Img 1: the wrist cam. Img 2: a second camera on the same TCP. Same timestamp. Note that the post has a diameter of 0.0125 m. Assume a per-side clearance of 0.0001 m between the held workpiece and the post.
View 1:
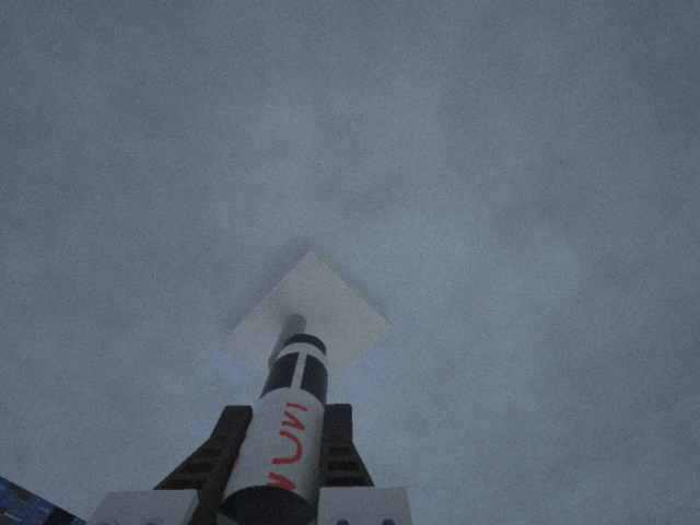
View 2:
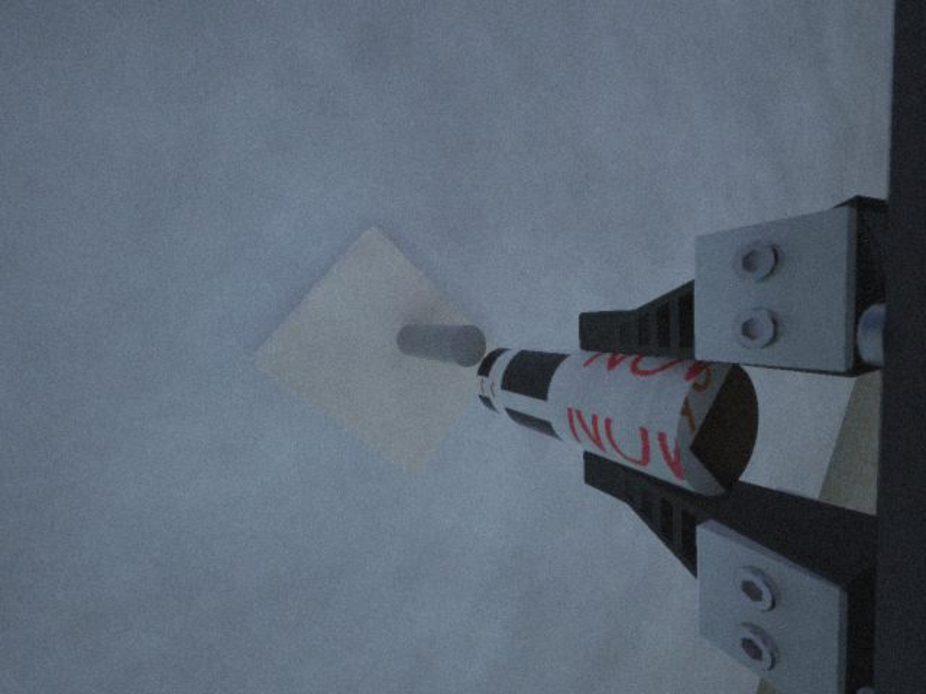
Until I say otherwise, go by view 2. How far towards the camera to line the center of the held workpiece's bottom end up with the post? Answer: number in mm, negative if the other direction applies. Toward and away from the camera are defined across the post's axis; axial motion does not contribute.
10
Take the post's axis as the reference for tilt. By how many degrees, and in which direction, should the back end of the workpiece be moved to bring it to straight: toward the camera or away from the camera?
4°, away from the camera
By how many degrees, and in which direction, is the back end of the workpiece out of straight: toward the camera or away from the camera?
4°, toward the camera
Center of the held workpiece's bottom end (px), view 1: (304, 354)
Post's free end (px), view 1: (282, 364)
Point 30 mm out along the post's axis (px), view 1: (265, 413)
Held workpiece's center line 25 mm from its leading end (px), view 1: (294, 397)
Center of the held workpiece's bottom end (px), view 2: (504, 379)
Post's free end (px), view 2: (468, 345)
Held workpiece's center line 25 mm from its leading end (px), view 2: (561, 392)
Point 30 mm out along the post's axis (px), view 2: (537, 353)
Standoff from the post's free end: 6 mm
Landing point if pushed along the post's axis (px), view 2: (492, 377)
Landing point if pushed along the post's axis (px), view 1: (305, 347)
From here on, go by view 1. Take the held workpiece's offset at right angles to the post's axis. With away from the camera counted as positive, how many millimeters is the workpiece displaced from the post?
-11 mm
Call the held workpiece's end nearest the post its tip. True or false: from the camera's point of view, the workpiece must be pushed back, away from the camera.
True
